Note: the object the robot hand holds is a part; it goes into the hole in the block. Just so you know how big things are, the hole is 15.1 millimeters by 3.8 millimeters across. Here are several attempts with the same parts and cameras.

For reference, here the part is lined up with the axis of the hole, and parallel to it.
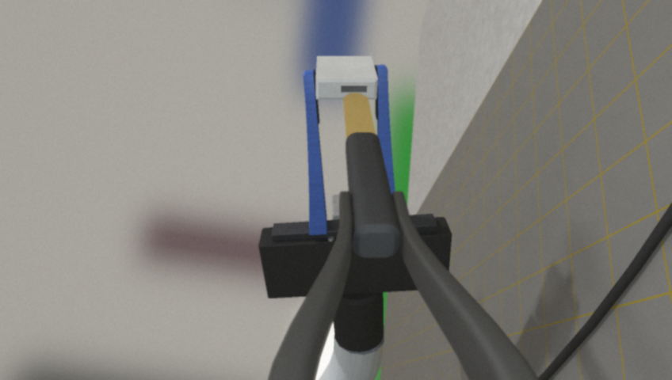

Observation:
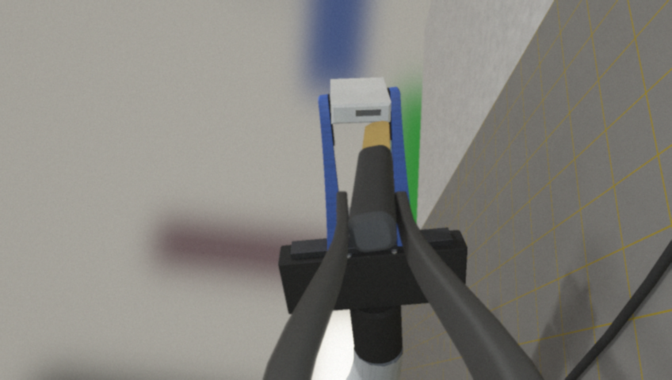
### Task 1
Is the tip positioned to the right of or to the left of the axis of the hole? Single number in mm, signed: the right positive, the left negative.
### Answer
4.1
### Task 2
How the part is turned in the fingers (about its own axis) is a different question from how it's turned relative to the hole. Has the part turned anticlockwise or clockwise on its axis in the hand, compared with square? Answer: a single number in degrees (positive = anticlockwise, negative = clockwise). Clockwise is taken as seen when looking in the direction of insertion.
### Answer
13
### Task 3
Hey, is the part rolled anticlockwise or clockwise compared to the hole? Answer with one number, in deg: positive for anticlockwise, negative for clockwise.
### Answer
12
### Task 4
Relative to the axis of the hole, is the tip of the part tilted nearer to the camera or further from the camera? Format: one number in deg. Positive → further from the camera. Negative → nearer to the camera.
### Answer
10
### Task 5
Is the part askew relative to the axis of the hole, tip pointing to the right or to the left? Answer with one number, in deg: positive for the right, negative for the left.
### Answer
4
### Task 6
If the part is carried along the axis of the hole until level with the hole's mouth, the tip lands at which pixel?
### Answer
(376, 116)
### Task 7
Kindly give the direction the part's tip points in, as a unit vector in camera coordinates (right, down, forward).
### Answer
[0.11, -0.41, 0.90]

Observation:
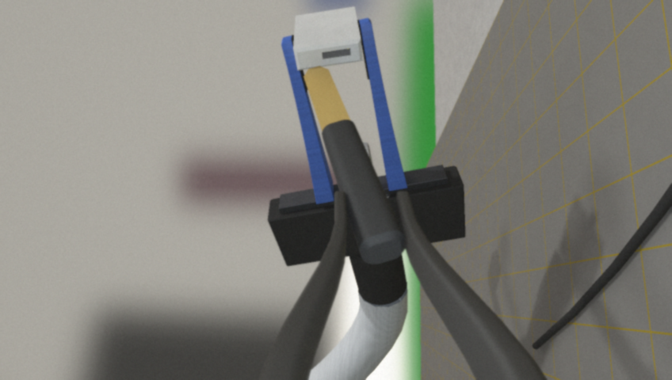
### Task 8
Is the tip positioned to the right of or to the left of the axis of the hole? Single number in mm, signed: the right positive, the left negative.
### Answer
-12.4
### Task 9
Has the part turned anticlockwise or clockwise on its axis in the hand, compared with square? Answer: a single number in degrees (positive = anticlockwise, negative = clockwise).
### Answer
12
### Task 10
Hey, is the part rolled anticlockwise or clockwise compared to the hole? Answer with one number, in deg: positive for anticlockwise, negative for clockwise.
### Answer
3
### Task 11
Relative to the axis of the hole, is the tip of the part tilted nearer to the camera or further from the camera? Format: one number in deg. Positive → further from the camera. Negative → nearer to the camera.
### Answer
1
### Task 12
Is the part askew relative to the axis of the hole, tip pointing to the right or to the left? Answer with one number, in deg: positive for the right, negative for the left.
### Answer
-10
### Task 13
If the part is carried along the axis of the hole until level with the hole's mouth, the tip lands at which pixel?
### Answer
(314, 67)
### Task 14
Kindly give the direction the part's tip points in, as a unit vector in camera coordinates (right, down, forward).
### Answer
[-0.19, -0.66, 0.73]
